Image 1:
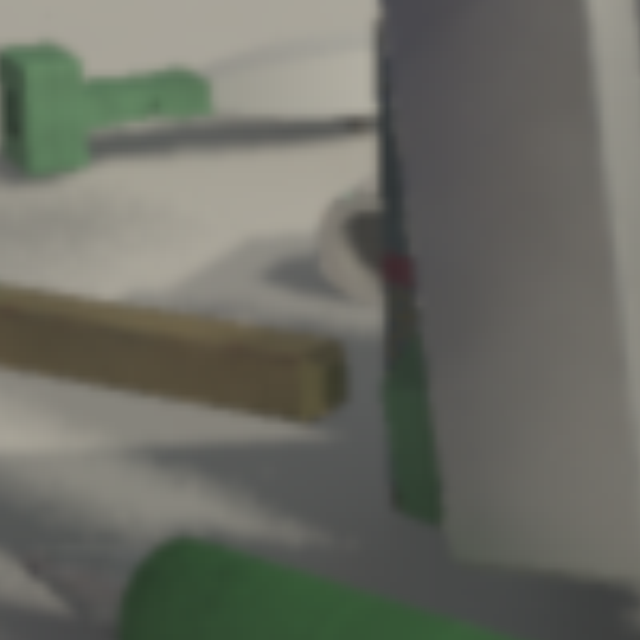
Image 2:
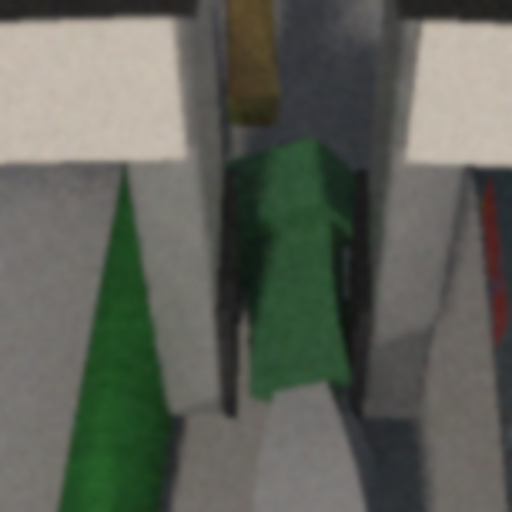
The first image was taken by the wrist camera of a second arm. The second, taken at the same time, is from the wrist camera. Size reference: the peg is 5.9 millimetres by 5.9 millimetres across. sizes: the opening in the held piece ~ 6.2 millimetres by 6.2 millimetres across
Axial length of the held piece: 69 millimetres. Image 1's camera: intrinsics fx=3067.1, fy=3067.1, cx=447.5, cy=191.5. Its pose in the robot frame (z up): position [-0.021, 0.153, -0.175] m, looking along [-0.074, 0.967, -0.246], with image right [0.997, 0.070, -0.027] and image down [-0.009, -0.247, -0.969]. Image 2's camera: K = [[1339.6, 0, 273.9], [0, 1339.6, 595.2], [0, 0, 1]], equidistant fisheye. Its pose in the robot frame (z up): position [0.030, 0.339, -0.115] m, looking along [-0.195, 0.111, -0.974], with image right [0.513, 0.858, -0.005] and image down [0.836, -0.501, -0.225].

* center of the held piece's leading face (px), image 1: [435, 389]
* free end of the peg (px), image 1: [335, 384]
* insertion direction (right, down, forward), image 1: [-0.84, -0.11, 0.53]
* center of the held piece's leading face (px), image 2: [280, 172]
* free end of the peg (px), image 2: [254, 119]
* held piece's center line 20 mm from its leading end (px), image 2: [301, 338]
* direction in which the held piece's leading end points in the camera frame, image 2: [-0.11, -0.99, 0.08]
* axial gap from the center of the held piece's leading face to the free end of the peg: 7 mm
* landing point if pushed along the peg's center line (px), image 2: [277, 119]
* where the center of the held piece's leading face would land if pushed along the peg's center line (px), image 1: [355, 375]
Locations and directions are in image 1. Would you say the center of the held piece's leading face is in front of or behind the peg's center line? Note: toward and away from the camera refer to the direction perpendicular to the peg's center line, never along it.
behind
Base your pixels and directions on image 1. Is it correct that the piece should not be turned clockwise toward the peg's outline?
No
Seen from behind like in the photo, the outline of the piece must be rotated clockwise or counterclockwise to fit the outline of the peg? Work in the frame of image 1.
clockwise
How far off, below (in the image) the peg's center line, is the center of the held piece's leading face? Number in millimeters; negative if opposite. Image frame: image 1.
-1
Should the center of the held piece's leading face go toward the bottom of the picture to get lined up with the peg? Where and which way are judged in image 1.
yes
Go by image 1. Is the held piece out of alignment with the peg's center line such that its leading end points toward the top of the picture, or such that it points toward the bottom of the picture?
up
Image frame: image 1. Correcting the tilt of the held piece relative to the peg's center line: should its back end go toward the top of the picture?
yes
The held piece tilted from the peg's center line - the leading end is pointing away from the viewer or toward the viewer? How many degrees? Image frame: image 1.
7 deg toward
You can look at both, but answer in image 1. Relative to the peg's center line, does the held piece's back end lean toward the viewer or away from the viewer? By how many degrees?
7 deg away
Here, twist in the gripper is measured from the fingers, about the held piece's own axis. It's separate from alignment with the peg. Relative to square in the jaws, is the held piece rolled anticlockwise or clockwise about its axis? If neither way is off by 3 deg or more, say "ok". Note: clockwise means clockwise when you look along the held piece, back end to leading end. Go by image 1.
anticlockwise
